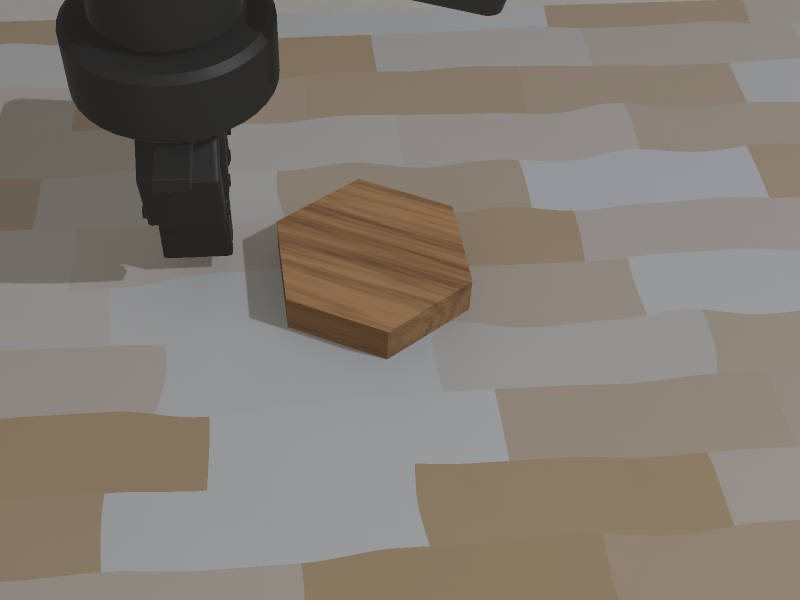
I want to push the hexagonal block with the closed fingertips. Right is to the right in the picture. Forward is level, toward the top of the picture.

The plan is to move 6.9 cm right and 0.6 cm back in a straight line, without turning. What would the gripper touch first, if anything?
The hexagonal block
